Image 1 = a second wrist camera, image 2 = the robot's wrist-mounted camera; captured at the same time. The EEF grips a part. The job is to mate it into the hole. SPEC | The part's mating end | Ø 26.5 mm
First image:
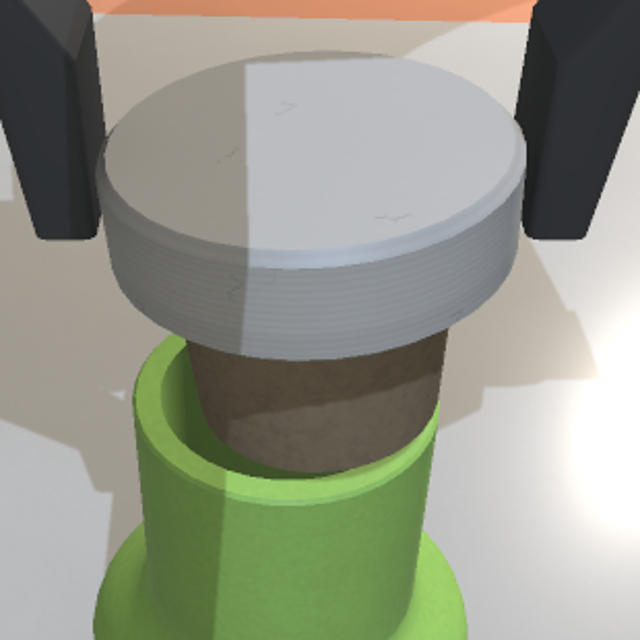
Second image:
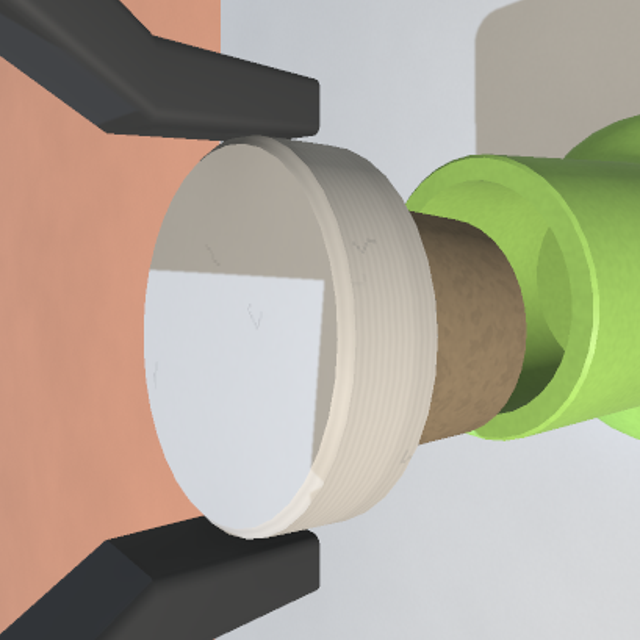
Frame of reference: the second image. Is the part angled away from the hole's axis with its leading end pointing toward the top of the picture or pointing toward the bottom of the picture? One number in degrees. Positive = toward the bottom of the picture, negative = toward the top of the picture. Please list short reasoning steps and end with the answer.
Leading end at (442, 325)
20 mm back along its center line: (299, 328)
If it were straight, that would be at (299, 343)
The difference has a component of 14.4 px toward the top of the picture
At about 10.11 px/mm, that's 14.4 / 10.11 = 1.4 mm
Its tail end leans asin(1.4 / 20) = 4° that way, so its leading end points toward the bottom of the picture
Final answer: 4

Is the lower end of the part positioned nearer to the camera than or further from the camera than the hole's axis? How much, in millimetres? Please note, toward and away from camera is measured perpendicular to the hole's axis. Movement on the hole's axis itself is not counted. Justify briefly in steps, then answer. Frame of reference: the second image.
The second image: leading end at (442, 325), hole at (474, 296)
The first image: leading end at (318, 386), hole at (285, 389)
Let g be the gap along the axis, d the offset away from the second image's camera, and s the offset downward in the second image
s ≈ 2.8 mm
In the second image it looks 4.0 mm out along the axis: 0.68 g + 0.73 d - 0.02 s = 4.0
In the first image it looks 0.4 mm out along the axis: 0.75 g - 0.64 d + 0.13 s = 0.4
Solving: g = 2.7 mm, d = 3.1 mm
Final answer: Further, 3.1 mm

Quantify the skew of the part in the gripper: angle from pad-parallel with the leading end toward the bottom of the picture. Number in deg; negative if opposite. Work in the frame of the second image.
4

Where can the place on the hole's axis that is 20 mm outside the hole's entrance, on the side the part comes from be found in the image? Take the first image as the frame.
(289, 230)

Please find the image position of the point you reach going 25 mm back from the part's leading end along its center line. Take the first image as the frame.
(309, 173)

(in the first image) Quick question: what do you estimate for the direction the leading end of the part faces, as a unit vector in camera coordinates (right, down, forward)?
[0.06, 0.77, 0.63]

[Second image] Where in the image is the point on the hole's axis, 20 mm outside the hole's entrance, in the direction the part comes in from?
(336, 310)

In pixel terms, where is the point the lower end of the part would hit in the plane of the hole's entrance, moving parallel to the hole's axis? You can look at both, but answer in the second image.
(458, 322)

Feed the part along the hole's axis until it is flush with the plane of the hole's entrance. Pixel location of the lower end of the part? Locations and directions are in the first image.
(317, 406)

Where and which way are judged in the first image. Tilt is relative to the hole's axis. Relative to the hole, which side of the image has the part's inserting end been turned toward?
Right

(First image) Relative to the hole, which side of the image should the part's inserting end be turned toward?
Left
